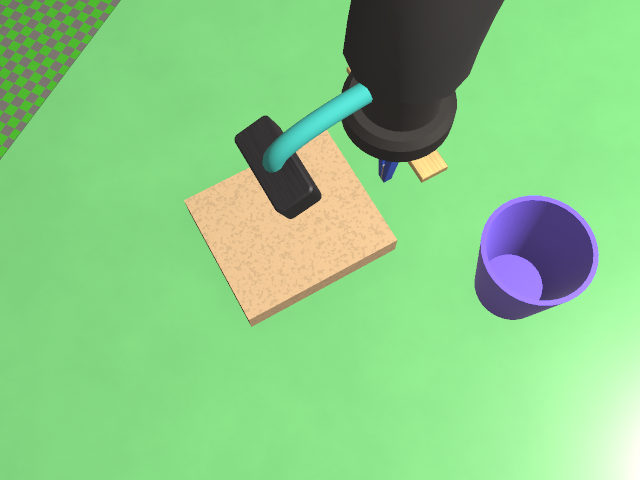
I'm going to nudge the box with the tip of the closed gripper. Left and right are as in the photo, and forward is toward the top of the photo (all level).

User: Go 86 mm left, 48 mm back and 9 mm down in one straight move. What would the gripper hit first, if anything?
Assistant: The box
